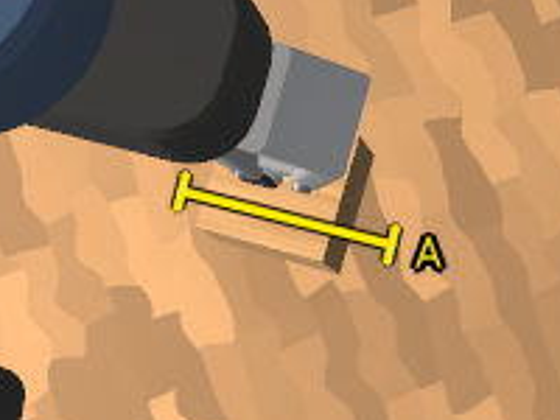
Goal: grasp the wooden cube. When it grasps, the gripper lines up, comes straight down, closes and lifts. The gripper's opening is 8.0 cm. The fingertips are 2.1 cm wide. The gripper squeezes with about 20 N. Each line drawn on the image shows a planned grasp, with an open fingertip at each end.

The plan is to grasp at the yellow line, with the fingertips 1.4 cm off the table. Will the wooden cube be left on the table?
No
